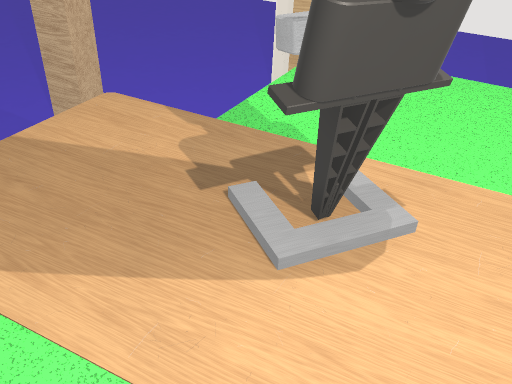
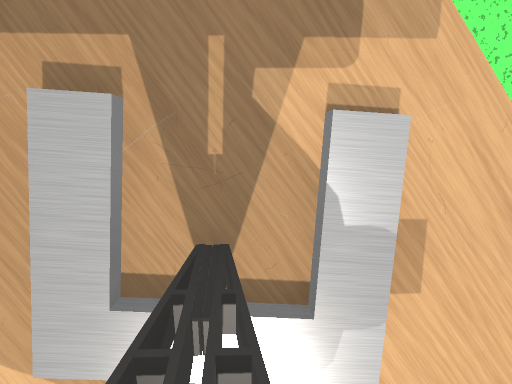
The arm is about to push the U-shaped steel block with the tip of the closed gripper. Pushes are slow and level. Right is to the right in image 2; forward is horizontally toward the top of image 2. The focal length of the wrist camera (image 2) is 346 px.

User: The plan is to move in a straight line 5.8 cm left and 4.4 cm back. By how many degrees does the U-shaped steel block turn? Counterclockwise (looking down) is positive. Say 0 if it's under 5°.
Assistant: 12

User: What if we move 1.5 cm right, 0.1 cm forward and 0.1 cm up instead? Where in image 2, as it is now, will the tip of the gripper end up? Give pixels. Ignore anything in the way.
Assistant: (258, 256)

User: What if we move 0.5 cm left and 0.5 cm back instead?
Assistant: (200, 273)
